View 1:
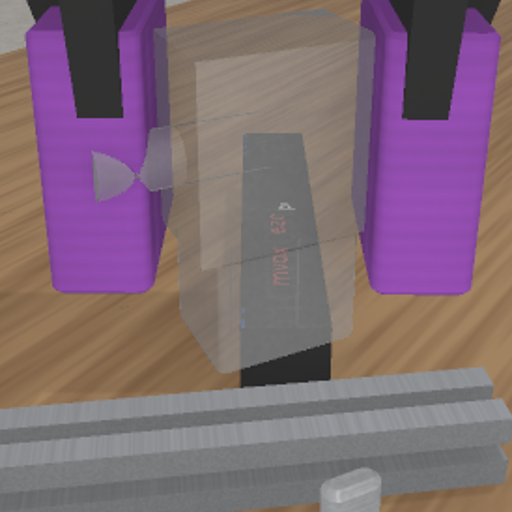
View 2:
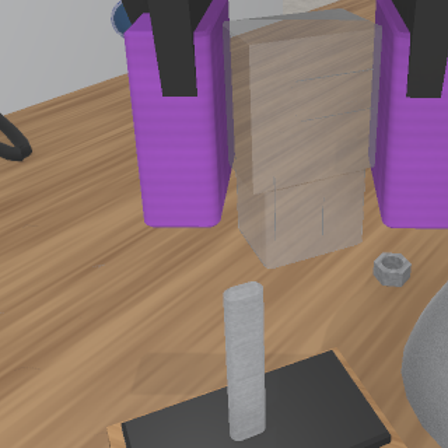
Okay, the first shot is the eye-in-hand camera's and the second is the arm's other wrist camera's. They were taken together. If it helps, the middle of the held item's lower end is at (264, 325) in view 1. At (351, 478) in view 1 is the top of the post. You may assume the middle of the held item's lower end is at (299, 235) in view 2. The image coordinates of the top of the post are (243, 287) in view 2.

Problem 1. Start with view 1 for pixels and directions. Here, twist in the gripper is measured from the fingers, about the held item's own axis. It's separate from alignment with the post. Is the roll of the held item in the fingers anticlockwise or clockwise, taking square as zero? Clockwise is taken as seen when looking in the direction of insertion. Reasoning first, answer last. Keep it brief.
Across its bottom, its midline runs from (197, 343) to (326, 307)
Square in the fingers, that would run from (192, 324) to (336, 325)
So it's rolled about 26° anticlockwise
=> anticlockwise
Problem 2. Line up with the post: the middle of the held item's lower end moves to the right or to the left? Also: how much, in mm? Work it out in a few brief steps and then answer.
Bottom at (264, 325), post at (351, 478)
Gap along the axis ≈ 15.9 mm
Pushed straight on, it lands at (264, 435)
Its miss has a component of 87.7 px to the left
Scale that way ≈ 8.51 px/mm
Offset = 87.7 / 8.51 = 10.3 mm
=> 10.3 mm right
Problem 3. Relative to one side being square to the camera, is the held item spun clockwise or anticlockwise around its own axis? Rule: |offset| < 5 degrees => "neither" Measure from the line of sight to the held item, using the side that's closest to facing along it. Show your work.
Across its bottom, its midline runs from (197, 343) to (326, 307)
Square to the camera, that would run from (192, 324) to (336, 325)
So it's rolled about 26° anticlockwise
=> anticlockwise
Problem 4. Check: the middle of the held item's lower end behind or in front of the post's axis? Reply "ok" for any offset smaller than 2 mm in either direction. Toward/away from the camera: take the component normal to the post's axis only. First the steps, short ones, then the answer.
View 1: bottom at (264, 325), post at (351, 478)
View 2: bottom at (299, 235), post at (243, 287)
Let g be the gap along the axis, d the offset away from view 1's camera, and s the offset to the right in view 1
s ≈ -10.3 mm
In view 1 it looks 15.4 mm out along the axis: 0.72 g + 0.69 d + 0.05 s = 15.4
In view 2 it looks 7.4 mm out along the axis: 0.78 g - 0.62 d + 0.11 s = 7.4
Solving: g = 16.0 mm, d = 6.4 mm
=> behind
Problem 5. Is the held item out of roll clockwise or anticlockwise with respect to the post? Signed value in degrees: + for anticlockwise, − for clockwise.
0
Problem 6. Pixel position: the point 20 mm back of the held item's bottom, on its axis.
(265, 165)
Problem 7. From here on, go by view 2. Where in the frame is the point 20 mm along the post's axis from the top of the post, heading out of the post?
(240, 190)
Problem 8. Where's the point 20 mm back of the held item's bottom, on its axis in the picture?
(299, 120)
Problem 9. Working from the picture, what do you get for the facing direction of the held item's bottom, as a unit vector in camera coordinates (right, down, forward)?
[0.00, 0.92, 0.39]
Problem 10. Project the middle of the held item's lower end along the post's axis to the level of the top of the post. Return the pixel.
(298, 314)
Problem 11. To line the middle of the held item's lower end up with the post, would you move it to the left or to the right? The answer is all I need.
left
